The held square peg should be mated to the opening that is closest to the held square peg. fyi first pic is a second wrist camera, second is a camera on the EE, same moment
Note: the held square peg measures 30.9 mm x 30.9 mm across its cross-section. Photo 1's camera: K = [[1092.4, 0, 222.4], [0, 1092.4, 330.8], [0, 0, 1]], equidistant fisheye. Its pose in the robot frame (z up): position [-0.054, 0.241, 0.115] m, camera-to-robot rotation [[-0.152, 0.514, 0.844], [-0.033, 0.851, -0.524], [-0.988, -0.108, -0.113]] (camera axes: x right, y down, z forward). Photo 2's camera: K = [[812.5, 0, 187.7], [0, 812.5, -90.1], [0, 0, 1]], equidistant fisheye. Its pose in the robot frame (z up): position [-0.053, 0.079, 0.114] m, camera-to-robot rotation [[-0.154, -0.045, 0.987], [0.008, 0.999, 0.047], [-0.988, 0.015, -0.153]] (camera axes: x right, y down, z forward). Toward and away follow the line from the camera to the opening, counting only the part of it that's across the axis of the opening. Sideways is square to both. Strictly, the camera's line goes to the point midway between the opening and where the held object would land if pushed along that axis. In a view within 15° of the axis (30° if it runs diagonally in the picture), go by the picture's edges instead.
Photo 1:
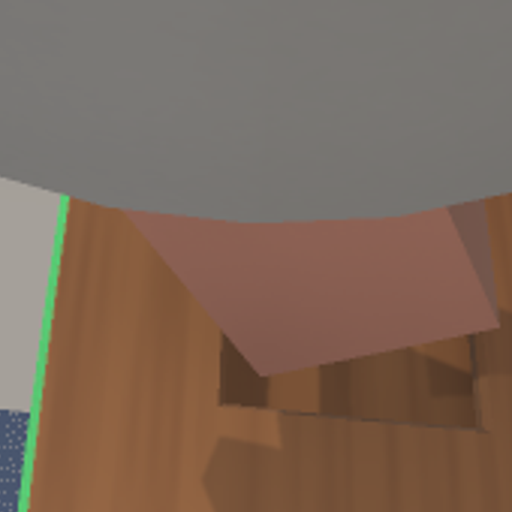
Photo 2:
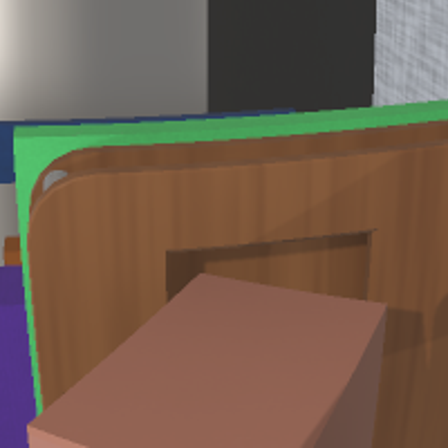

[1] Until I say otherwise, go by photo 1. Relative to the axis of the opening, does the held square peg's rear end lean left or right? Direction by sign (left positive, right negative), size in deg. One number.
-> 32
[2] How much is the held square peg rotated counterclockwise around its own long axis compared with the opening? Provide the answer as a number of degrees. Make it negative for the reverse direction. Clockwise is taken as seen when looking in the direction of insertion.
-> 0
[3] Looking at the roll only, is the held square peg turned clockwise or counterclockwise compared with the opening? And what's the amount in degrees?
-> 0 degrees
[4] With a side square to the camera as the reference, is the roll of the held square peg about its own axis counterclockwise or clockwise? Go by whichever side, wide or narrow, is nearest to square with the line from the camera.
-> Clockwise
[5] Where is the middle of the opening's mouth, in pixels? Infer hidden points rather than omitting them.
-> (355, 300)
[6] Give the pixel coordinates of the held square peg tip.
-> (374, 255)
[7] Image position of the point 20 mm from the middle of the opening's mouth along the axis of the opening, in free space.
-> (396, 214)
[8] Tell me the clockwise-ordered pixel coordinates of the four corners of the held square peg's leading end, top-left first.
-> (272, 197), (472, 145), (495, 326), (268, 374)
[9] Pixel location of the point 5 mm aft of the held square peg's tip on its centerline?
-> (361, 233)
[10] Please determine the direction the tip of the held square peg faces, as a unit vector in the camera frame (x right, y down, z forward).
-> [0.43, 0.52, 0.74]
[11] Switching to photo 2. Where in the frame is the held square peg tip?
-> (287, 367)
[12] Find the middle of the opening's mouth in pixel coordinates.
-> (273, 332)
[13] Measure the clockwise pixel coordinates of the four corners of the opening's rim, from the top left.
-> (171, 255), (374, 234), (360, 394), (174, 419)
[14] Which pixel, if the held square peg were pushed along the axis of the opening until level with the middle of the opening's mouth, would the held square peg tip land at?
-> (271, 333)
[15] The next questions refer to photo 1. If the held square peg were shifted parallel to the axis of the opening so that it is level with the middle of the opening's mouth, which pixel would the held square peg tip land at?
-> (353, 301)
